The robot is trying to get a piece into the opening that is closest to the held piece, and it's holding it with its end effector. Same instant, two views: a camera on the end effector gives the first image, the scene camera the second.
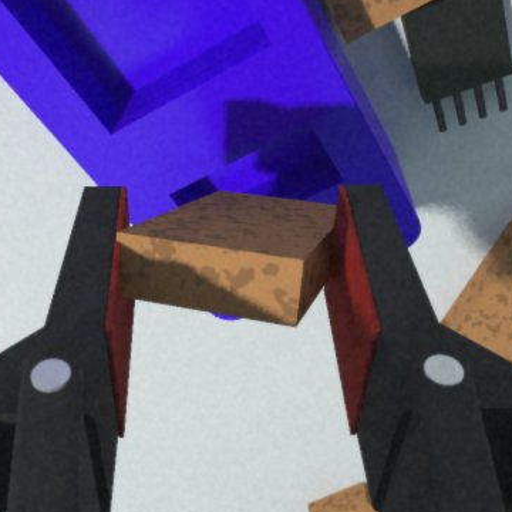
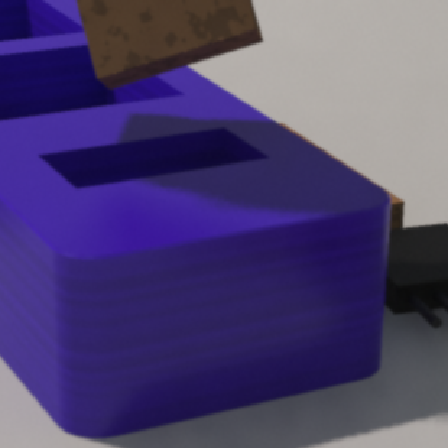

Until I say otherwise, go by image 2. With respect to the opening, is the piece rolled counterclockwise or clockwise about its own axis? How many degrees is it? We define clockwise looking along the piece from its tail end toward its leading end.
Clockwise, 32°

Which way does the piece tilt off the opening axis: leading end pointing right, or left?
Right

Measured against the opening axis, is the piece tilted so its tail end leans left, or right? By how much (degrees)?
Left, 15°

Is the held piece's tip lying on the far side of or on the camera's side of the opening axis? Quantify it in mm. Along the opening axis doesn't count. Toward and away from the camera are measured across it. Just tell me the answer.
Far side, 2.8 mm

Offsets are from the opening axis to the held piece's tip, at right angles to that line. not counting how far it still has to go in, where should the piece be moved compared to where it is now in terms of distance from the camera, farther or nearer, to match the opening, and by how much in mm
nearer, 2.8 mm

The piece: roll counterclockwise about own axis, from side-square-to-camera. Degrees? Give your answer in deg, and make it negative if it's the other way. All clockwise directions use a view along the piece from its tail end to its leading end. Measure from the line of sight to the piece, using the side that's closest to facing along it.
-7

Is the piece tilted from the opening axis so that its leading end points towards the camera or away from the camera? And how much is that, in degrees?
Towards, 32°

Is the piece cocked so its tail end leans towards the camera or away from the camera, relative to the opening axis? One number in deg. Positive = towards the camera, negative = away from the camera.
-32
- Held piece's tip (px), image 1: (282, 221)
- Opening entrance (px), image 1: (255, 188)
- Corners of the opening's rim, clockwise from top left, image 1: (168, 195), (309, 123), (344, 181), (208, 244)
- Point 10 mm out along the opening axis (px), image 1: (258, 215)
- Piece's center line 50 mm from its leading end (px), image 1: (208, 275)
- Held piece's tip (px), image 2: (181, 60)
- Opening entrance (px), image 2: (154, 156)
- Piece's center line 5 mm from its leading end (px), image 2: (173, 32)
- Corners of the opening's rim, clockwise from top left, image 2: (37, 155), (224, 127), (270, 157), (76, 189)
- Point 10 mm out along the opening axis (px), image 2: (153, 100)
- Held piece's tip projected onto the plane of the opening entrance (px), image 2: (181, 151)
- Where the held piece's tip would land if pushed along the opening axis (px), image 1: (275, 175)

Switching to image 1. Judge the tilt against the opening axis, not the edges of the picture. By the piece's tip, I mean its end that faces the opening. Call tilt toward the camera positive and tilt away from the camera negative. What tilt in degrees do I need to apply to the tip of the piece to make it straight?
+32°

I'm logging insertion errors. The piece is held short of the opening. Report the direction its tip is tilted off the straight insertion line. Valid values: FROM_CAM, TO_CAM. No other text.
FROM_CAM
